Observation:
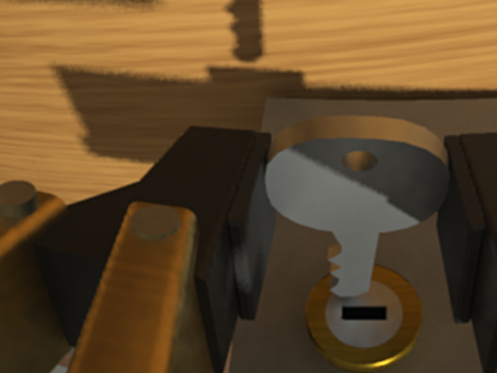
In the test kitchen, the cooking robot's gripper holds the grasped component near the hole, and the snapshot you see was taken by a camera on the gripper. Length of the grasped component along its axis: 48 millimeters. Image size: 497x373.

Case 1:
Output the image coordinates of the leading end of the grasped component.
(346,291)

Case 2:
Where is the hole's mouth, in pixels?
(364,313)

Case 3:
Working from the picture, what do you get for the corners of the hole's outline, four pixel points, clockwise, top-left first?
(341,305), (386,306), (386,320), (341,319)

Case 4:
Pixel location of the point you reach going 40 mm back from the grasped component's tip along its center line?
(358,166)

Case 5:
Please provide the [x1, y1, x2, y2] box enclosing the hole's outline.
[341, 305, 386, 320]

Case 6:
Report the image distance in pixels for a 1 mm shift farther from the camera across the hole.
5.2

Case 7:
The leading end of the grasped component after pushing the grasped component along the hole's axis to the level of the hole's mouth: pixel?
(346,294)

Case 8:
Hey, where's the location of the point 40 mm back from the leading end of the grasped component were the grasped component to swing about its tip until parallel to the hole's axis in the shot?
(343,180)

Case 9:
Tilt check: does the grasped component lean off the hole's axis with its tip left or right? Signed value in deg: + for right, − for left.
-2

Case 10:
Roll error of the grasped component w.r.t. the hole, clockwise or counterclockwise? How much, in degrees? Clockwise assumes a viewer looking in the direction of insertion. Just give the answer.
0°

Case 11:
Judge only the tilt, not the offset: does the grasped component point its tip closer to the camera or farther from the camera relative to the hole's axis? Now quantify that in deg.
Closer, 3°

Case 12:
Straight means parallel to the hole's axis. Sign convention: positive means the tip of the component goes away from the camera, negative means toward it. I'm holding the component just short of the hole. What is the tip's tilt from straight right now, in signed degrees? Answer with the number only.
-3

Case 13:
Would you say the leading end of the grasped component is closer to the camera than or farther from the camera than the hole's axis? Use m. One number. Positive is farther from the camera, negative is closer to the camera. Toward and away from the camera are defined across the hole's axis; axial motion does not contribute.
0.0035

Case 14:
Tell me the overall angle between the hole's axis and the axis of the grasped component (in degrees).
4°
